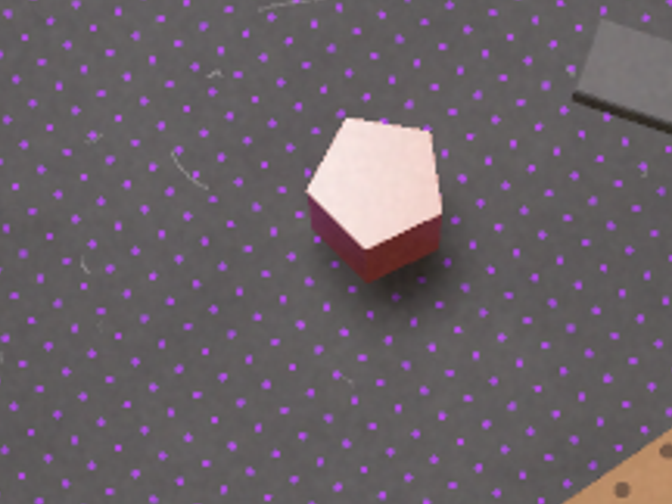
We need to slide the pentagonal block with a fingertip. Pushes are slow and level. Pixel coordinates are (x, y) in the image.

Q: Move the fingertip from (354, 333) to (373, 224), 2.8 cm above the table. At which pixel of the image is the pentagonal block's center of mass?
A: (378, 199)

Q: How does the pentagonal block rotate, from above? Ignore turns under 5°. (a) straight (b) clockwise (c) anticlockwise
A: a
